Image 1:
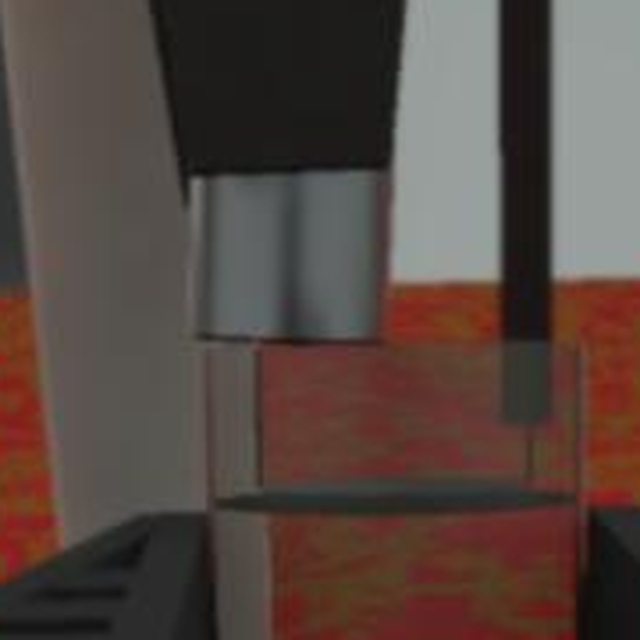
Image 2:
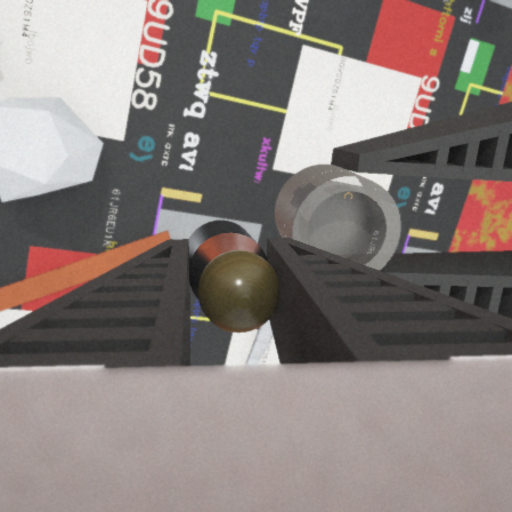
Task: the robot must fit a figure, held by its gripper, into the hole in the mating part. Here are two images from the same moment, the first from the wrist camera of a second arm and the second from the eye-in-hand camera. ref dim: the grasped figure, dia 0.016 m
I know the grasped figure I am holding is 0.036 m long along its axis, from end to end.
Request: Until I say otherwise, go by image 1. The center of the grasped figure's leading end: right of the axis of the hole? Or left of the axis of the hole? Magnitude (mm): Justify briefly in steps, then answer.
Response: Leading end at [288, 341], hole at [392, 345]
Gap along the axis ≈ 0.6 mm
Pushed straight in, it lands at [288, 349]
Its miss has a component of 103.3 px left
Scale that way ≈ 13.82 px/mm
Offset = 103.3 / 13.82 = 7.5 mm
=> left, 7.5 mm
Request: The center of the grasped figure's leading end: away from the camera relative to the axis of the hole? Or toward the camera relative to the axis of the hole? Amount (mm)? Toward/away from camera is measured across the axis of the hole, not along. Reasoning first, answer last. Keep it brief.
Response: Image 1: leading end at [288, 341], hole at [392, 345]
Image 2: leading end at [219, 255], hole at [346, 231]
Let g be the gap along the axis, d the offset away from image 1's camera, and s the offset to the right in image 1
s ≈ -7.5 mm
In image 1 it looks 0.4 mm out along the axis: 1.0 g - 0.01 d = 0.4
In image 2 it looks -18.0 mm out along the axis: 0.35 g - 0.79 d - 0.5 s = -18.0
Solving: g = 0.7 mm, d = 27.8 mm
=> away, 27.8 mm
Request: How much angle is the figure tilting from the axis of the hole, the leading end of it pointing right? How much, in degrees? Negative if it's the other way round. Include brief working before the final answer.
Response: Leading end at [288, 341]
10 mm back along its center line: [291, 213]
If it were straight, that would be at [285, 213]
The difference has a component of 6.0 px right
At about 12.65 px/mm, that's 6.0 / 12.65 = 0.5 mm
Its tail end leans asin(0.5 / 10) = 3° that way, so its leading end points left
=> -3
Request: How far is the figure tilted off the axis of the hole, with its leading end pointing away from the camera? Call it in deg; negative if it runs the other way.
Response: 2
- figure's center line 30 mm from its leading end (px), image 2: [239, 293]
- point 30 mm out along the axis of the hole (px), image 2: [394, 270]
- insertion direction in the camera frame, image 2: [-0.06, -0.29, 0.95]
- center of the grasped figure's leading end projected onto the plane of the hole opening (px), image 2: [219, 254]
